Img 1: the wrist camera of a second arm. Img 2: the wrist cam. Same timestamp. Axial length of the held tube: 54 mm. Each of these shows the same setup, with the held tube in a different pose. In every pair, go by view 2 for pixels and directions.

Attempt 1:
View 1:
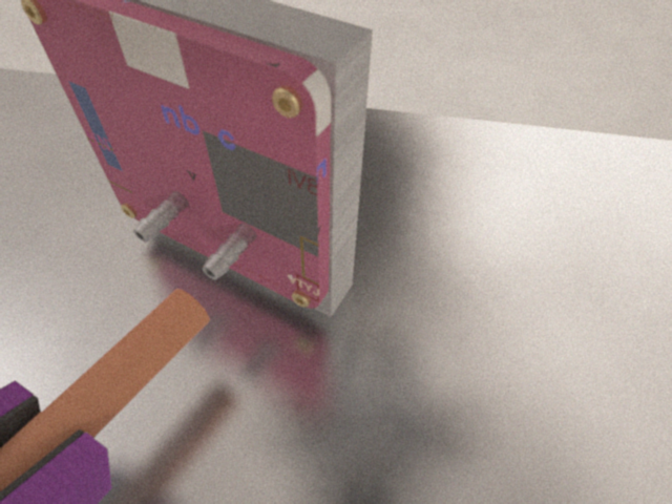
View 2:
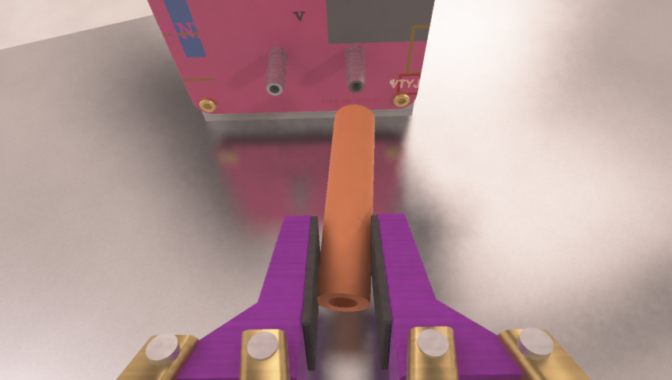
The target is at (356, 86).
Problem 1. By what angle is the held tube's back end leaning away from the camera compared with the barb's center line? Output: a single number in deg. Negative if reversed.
0
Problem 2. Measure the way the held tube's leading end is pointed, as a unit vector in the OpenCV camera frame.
[0.07, -0.82, 0.56]

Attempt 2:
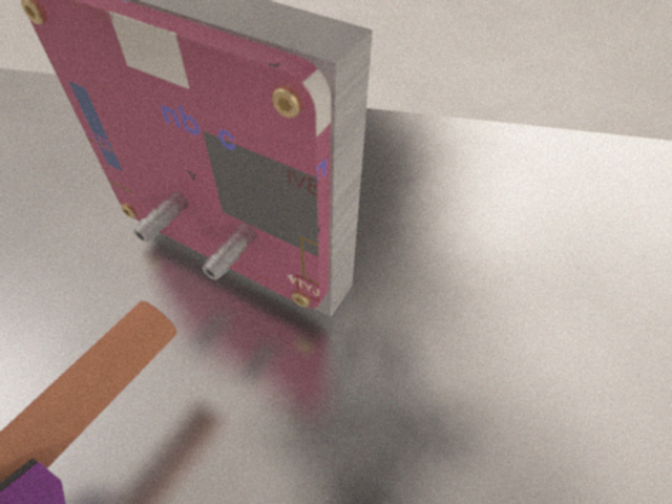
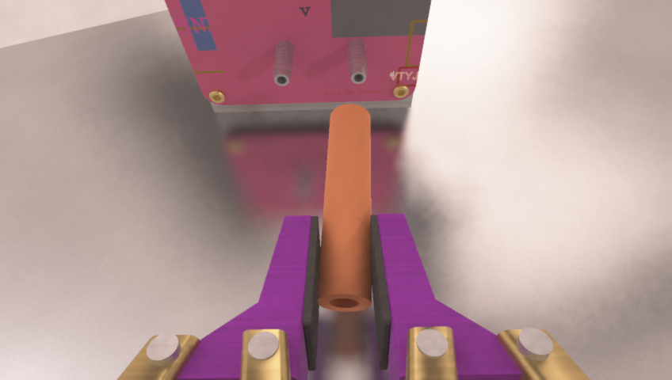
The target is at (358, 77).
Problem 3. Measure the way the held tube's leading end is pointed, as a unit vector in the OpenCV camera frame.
[0.04, -0.83, 0.56]

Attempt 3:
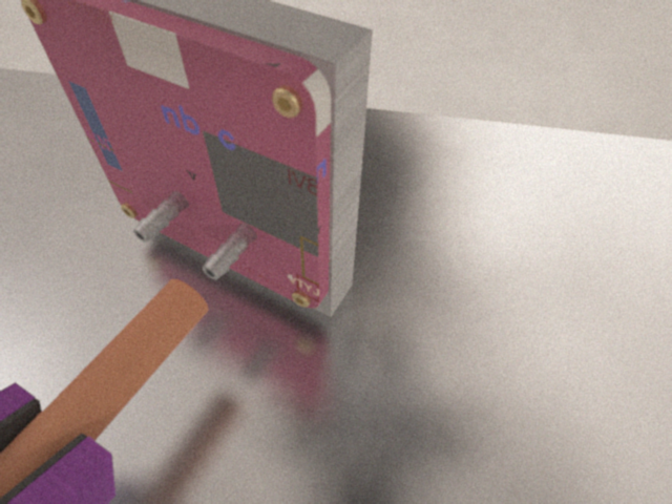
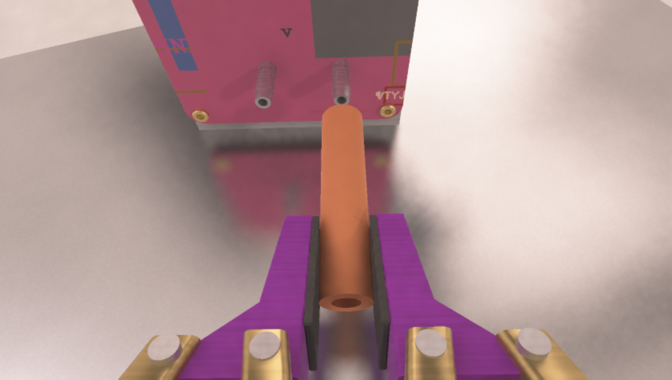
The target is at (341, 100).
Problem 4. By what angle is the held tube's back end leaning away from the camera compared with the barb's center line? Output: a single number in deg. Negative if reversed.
0
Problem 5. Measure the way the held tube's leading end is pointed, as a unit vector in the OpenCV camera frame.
[-0.01, -0.83, 0.56]

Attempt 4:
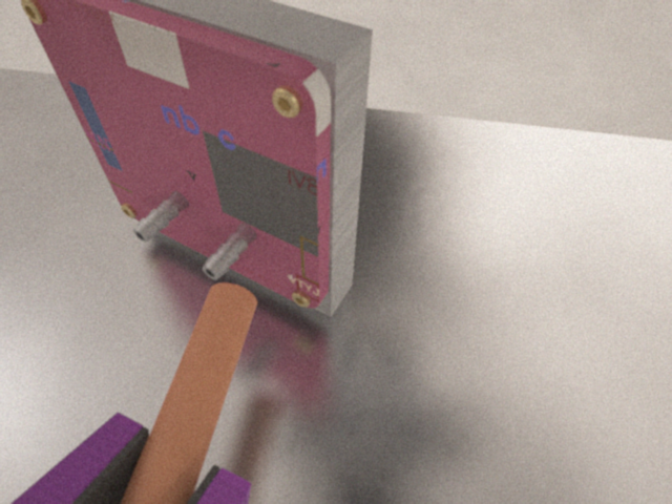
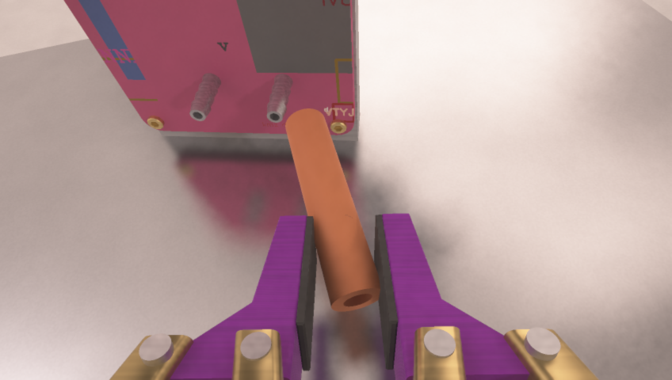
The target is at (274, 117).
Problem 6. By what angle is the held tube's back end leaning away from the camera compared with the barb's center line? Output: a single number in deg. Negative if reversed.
-6
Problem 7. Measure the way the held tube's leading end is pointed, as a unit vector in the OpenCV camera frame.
[-0.25, -0.79, 0.56]
